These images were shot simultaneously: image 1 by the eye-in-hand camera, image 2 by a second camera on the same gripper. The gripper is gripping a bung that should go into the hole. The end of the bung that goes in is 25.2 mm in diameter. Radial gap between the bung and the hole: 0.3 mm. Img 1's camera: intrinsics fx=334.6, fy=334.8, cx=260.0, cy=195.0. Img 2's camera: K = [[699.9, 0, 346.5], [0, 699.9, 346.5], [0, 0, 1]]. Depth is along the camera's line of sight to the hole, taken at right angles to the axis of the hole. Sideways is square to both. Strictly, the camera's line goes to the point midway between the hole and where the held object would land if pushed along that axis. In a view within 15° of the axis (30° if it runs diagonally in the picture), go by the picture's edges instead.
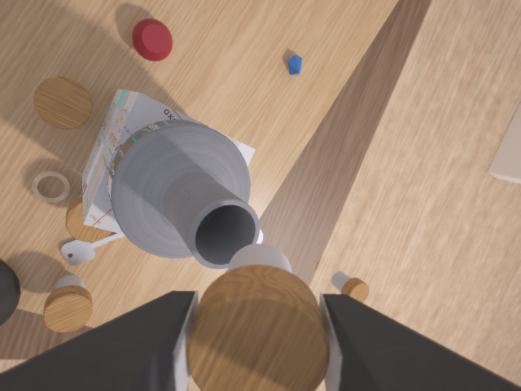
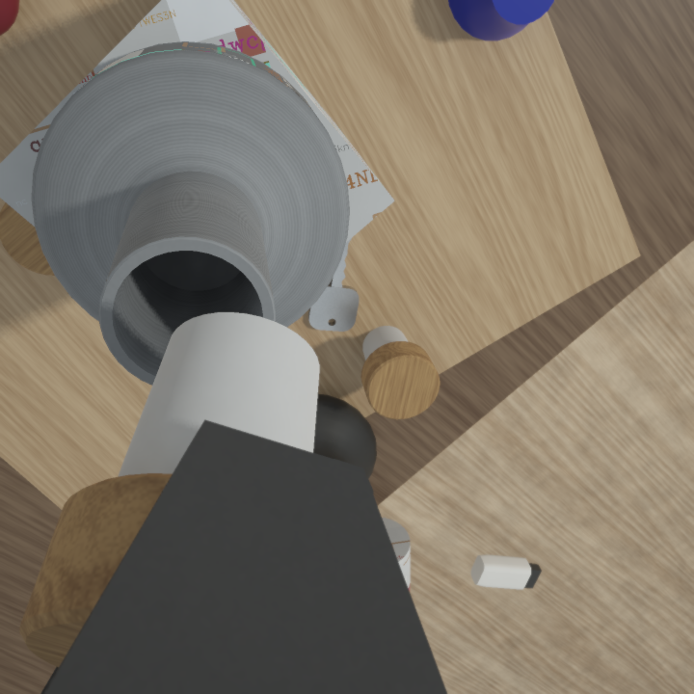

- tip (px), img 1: (259, 272)
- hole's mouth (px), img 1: (226, 235)
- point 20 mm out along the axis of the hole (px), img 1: (247, 257)
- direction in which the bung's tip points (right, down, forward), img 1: [0.01, -0.26, 0.97]
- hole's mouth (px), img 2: (189, 320)
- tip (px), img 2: (244, 361)
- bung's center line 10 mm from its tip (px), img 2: (232, 417)
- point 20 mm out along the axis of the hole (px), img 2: (184, 378)
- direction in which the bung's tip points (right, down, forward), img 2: [0.09, -0.79, 0.61]
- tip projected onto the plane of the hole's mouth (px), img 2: (240, 308)
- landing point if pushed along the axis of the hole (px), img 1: (238, 250)
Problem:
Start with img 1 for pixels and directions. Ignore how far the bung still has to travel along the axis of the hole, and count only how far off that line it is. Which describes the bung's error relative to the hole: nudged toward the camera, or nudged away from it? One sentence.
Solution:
It's nudged away from the camera.
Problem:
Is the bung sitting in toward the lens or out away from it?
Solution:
out
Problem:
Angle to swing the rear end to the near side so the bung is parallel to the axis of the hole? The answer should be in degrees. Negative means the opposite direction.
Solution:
-20
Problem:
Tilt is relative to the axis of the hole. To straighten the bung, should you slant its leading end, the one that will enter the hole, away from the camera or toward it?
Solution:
toward
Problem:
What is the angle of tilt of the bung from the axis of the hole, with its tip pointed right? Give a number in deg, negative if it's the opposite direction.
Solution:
19
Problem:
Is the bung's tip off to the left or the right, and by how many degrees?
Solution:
The right, 19°
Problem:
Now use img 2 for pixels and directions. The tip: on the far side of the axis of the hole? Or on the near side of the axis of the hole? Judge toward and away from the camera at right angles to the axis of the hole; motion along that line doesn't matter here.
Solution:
near side
